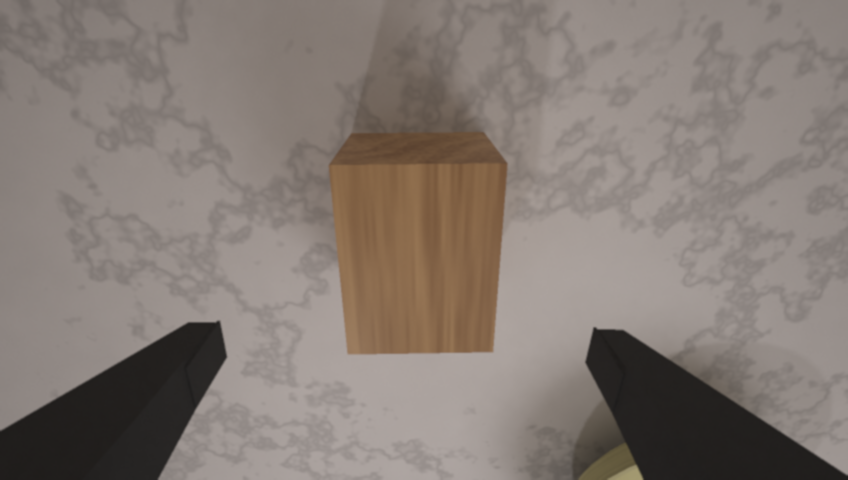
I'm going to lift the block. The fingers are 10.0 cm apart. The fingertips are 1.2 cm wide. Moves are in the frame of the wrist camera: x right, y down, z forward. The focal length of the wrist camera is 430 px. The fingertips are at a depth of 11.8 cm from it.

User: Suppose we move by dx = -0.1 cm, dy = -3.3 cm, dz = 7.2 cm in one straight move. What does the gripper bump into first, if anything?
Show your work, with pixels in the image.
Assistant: Path of the gripper's tip: (408, 341) to (411, 228)
Height above the table: 10.9 cm to 3.0 cm
Nothing is in the way.
Answer: Nothing

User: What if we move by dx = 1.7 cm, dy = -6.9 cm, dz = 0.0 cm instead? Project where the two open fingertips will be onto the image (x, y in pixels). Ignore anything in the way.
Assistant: (288, 85) and (651, 98)

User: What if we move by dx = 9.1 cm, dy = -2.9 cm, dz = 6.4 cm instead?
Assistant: (512, 234) and (745, 240)

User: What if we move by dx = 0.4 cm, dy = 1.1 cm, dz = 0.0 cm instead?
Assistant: (238, 377) and (602, 382)

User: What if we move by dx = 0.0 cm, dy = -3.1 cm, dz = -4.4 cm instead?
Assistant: (103, 216) and (684, 230)

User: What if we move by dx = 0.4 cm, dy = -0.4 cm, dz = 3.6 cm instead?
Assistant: (282, 303) and (562, 308)

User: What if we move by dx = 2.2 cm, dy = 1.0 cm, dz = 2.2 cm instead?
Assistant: (323, 355) and (628, 359)

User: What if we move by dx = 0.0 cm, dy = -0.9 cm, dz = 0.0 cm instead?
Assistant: (224, 305) and (588, 312)

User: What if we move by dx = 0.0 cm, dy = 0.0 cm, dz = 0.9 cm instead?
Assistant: (237, 330) and (577, 336)
